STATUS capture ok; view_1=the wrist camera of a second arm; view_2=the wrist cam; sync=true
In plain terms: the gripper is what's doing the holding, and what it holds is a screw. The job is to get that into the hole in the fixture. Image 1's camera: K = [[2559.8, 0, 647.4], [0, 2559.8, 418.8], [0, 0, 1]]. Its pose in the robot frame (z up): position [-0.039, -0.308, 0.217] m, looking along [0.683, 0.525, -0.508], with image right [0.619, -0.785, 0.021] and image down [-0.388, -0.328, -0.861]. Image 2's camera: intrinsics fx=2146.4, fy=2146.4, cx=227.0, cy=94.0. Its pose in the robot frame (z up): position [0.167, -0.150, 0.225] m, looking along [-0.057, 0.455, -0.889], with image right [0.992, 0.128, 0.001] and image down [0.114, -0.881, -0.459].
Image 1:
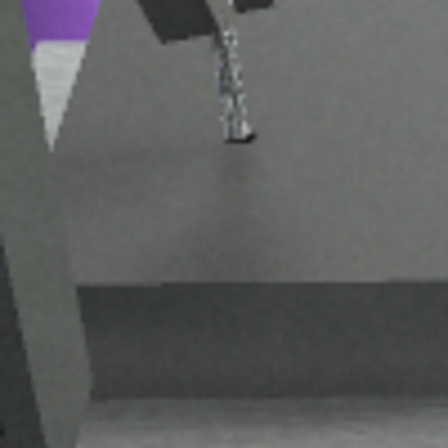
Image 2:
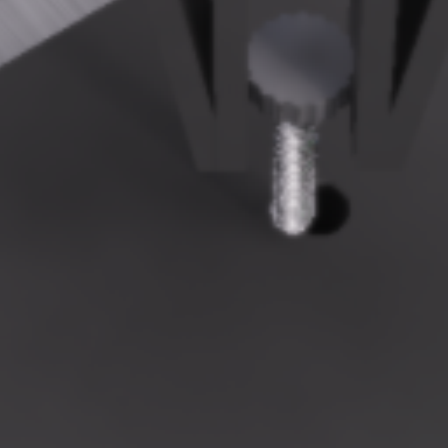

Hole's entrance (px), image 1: (240, 136)
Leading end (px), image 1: (237, 134)
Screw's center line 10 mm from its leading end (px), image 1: (226, 59)
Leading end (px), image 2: (292, 216)
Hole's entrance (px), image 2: (319, 207)
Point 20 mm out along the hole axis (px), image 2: (331, 80)
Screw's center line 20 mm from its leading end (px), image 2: (299, 65)
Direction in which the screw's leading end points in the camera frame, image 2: [0.00, 0.53, 0.85]
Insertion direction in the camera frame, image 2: [0.00, 0.46, 0.89]
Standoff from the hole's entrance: 1.3 mm
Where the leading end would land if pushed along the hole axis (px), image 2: (291, 223)
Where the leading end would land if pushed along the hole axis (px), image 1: (237, 144)

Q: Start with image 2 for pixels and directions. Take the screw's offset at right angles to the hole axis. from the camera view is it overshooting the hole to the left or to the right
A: to the left

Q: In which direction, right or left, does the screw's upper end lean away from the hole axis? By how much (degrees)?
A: Left, 1°

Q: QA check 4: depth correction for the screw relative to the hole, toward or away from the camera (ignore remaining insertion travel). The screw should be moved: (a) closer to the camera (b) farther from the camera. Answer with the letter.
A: b

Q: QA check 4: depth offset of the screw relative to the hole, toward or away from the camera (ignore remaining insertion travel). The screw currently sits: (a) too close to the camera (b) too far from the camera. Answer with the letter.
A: a

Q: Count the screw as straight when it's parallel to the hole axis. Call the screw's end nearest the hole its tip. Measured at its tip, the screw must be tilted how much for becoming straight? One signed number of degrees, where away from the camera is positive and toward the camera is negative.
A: +5°

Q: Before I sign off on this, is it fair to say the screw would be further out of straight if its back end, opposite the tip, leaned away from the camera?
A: Yes

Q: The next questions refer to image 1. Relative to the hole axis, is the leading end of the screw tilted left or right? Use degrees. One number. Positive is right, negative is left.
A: 4
